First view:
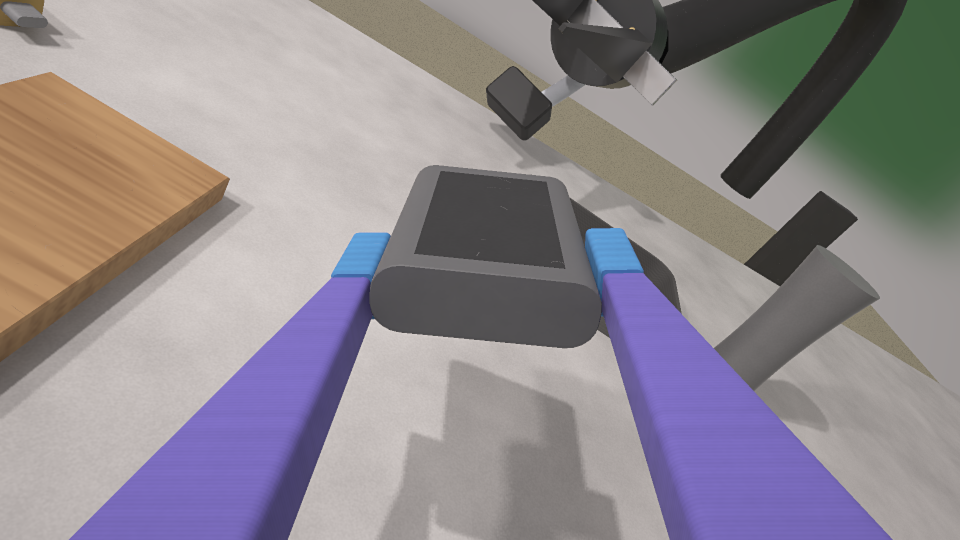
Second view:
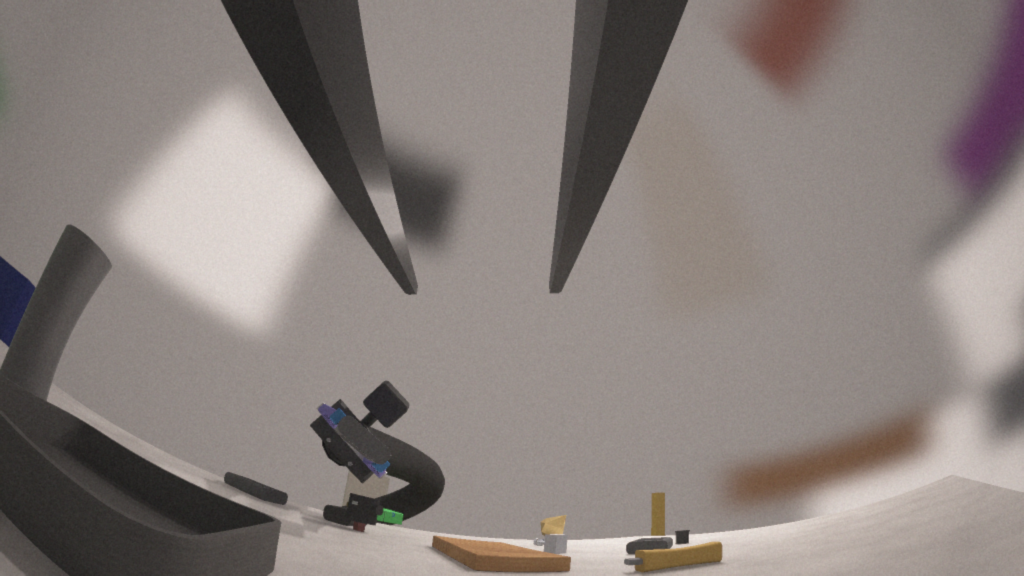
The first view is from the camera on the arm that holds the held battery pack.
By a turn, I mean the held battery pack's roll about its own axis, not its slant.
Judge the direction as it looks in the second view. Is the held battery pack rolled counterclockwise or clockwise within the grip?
counterclockwise
